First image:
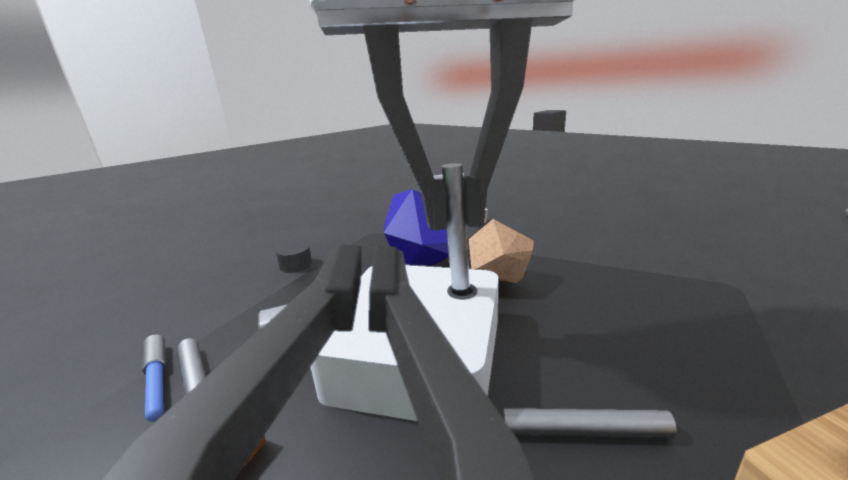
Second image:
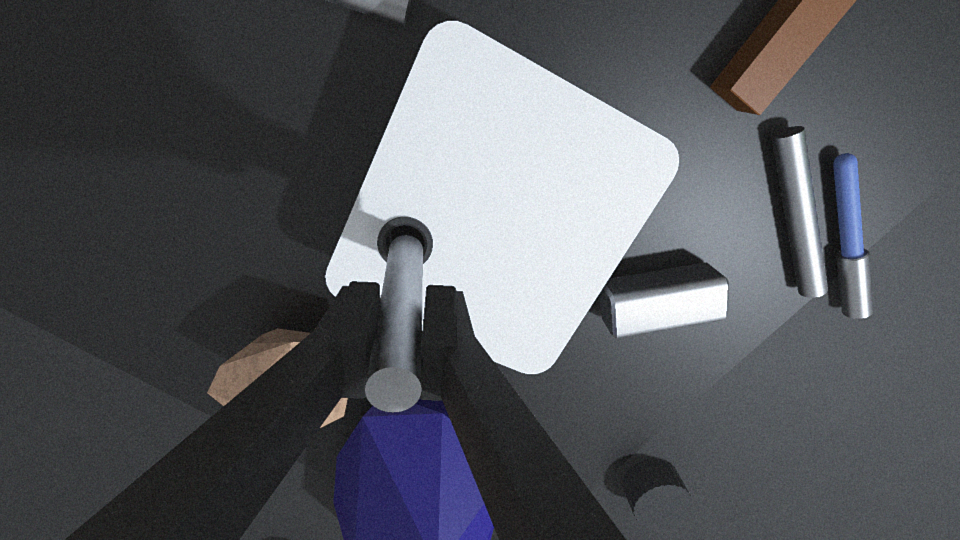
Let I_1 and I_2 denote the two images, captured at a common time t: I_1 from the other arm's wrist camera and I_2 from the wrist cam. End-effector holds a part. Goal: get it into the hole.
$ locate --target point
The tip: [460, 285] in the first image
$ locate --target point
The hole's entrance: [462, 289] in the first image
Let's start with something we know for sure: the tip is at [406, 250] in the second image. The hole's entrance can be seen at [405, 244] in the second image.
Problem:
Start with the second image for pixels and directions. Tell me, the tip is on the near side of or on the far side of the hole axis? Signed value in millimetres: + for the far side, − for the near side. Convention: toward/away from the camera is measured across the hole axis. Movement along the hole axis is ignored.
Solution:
1.1

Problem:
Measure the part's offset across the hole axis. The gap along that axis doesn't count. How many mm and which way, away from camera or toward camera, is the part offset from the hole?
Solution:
1.1 mm away from the camera.

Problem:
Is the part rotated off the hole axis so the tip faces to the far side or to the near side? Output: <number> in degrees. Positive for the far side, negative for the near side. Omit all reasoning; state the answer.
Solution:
-1

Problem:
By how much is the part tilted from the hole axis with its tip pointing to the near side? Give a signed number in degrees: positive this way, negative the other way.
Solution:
1

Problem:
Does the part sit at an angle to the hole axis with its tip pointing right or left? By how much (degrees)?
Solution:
2° left

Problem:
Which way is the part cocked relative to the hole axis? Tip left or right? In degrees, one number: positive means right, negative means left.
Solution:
-2
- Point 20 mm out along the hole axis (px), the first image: [461, 255]
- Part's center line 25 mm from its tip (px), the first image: [457, 241]
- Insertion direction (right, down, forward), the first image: [0.06, 0.92, 0.39]
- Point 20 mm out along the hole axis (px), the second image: [399, 271]
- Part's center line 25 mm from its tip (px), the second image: [402, 289]
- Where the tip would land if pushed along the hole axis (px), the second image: [406, 248]
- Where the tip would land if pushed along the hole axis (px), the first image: [460, 288]

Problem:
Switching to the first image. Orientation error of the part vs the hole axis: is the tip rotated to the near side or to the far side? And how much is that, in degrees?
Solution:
1° to the near side
